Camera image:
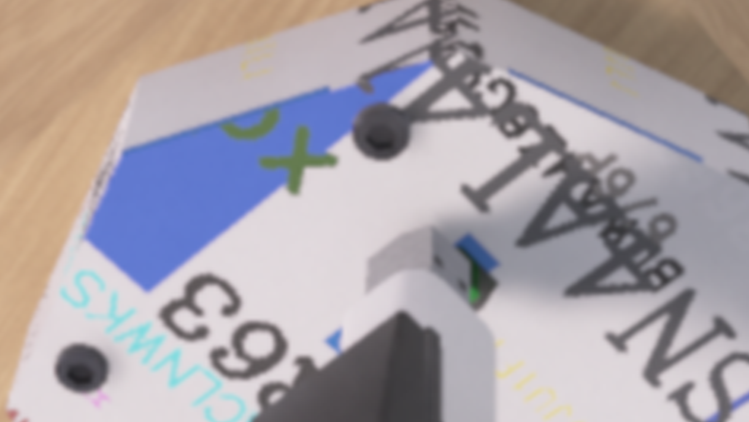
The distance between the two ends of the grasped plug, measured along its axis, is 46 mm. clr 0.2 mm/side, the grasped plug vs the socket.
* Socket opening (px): (451, 285)
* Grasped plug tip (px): (422, 263)
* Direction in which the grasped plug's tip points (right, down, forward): [0.03, -0.61, 0.79]
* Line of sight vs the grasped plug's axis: 31°
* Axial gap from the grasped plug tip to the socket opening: 1 mm
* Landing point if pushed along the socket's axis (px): (422, 255)
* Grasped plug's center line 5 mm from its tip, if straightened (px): (422, 291)
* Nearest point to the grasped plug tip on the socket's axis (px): (451, 293)

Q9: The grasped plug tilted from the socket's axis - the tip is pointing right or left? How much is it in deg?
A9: Right, 1°

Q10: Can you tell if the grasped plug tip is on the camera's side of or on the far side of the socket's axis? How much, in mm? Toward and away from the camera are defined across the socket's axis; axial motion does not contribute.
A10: Camera's side, 4 mm

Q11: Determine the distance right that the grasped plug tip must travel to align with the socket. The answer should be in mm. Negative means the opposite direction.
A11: 3
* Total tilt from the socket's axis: 2°
